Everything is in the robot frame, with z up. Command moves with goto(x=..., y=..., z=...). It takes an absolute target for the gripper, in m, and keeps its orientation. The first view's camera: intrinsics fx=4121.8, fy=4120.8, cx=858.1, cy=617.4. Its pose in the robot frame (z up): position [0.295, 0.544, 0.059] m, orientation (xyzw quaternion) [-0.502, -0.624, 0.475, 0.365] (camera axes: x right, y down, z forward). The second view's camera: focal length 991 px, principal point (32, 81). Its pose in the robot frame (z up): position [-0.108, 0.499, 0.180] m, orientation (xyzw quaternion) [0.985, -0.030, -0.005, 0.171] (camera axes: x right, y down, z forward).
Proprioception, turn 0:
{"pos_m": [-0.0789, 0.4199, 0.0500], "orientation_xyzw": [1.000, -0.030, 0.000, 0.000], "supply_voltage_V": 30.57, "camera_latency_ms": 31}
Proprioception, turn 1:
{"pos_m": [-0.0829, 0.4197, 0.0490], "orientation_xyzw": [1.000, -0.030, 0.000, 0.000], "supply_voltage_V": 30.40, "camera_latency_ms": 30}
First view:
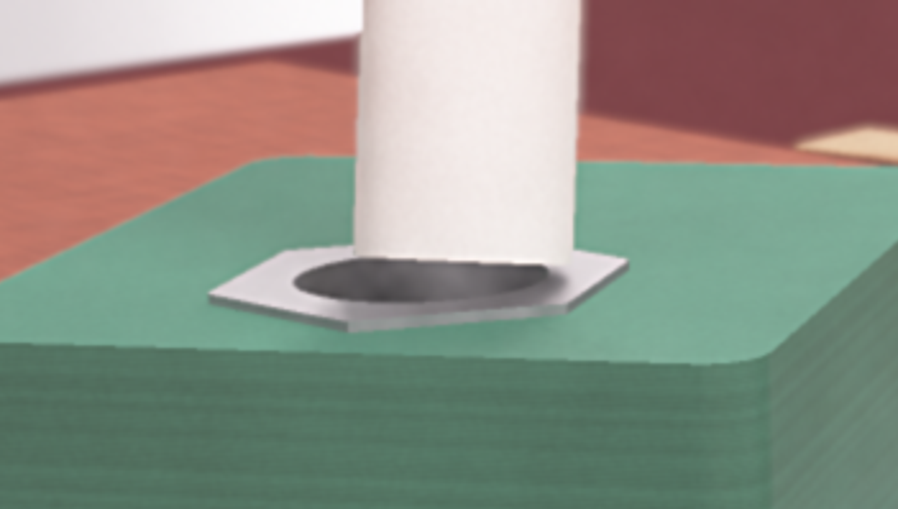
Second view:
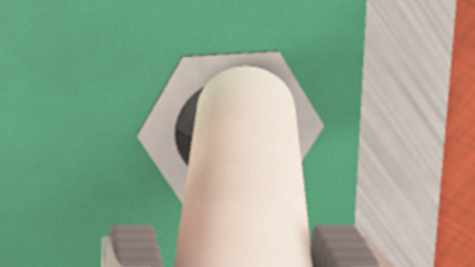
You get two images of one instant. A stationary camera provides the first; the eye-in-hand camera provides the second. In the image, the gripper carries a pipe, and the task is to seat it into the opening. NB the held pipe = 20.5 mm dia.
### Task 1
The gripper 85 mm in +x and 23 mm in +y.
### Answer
goto(x=0.0021, y=0.4427, z=0.0490)

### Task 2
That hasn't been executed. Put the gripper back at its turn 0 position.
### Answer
goto(x=-0.0789, y=0.4199, z=0.0500)

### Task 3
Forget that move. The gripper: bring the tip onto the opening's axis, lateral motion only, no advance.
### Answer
goto(x=-0.0857, y=0.4145, z=0.0490)
